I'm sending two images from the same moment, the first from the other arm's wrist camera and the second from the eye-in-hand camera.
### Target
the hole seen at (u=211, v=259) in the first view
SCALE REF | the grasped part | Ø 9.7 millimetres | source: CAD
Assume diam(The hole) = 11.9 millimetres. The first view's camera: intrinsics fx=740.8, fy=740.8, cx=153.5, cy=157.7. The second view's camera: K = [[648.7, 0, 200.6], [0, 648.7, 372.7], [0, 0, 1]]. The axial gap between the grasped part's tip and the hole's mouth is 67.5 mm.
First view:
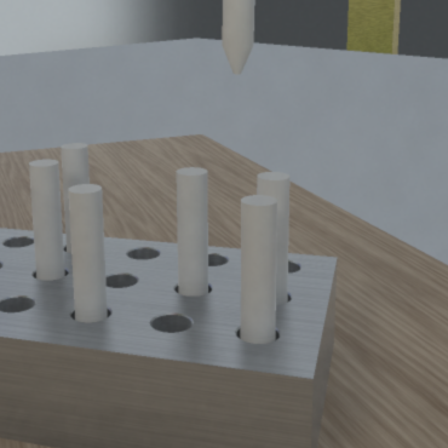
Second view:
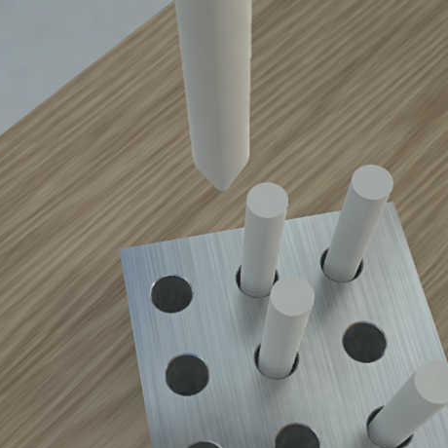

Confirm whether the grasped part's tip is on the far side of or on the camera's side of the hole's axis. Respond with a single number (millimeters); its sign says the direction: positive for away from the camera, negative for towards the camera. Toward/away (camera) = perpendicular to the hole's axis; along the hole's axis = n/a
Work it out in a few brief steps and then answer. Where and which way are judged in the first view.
The first view: lower end at (237, 73), hole at (211, 259)
The second view: lower end at (222, 185), hole at (187, 374)
Let g be the gap along the axis, d the offset away from the first view's camera, and s the offset to the right in the first view
s ≈ 8.7 mm
In the first view it looks 57.6 mm out along the axis: 0.93 g + 0.37 d - 0.01 s = 57.6
In the second view it looks 10.6 mm across the axis (right is positive): -0.96 d - 0.28 s = 10.6
Solving: g = 67.4 mm, d = -13.6 mm
So: -13.6
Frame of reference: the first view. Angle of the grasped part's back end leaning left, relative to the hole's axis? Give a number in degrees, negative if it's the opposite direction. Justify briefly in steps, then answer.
Lower end at (237, 73)
20 mm back along its center line: (238, 8)
If it were straight, that would be at (237, 8)
The difference has a component of 1.1 px right
At about 3.28 px/mm, that's 1.1 / 3.28 = 0.3 mm
Its back end leans asin(0.3 / 20) = 1° that way, so its lower end points left
So: -1
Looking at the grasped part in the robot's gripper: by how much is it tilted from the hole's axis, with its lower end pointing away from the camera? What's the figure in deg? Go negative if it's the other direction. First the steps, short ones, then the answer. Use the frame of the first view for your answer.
If it were straight, the grasped part would be seen about 82° from end-on
It's seen about 85° from end-on
Its back end leans 85 - 82 = 3° away from the camera, so its lower end points towards the camera
So: -3
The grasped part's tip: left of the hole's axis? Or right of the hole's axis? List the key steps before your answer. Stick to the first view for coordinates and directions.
Lower end at (237, 73), hole at (211, 259)
Gap along the axis ≈ 67.5 mm
Pushed straight in, it lands at (236, 274)
Its miss has a component of 25.5 px right
Scale that way ≈ 2.92 px/mm
Offset = 25.5 / 2.92 = 8.7 mm
So: right
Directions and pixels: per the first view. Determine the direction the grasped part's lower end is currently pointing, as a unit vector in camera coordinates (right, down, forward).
[0.00, 0.98, 0.21]
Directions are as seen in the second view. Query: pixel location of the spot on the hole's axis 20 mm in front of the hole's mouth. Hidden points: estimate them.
(183, 347)
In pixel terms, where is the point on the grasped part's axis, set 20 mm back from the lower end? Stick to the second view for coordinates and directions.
(218, 107)
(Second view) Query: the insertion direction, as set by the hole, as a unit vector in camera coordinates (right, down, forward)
[0.02, 0.33, 0.94]
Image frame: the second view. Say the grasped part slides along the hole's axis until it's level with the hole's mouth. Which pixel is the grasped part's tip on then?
(219, 329)
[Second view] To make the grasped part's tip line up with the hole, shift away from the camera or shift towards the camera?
towards
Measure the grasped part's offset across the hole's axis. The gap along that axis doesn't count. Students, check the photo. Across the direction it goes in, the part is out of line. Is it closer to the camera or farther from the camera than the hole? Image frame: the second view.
Farther
